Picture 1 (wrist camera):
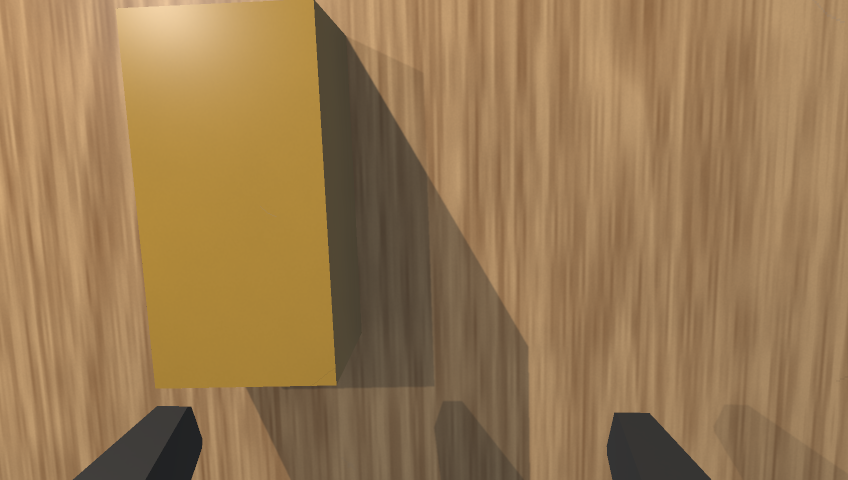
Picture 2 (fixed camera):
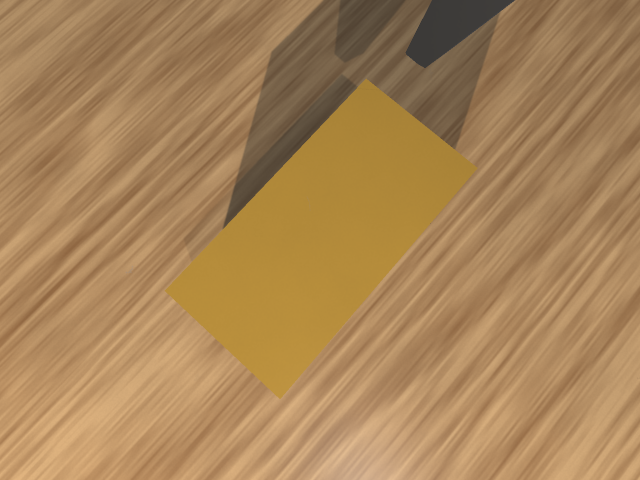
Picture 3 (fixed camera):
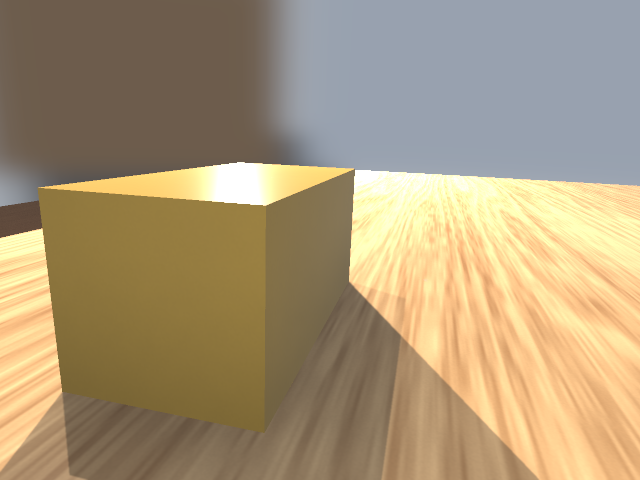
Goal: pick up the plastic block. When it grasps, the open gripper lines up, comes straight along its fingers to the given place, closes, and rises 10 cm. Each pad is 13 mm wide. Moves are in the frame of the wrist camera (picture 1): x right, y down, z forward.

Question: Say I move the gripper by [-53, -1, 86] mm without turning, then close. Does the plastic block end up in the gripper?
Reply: Yes.
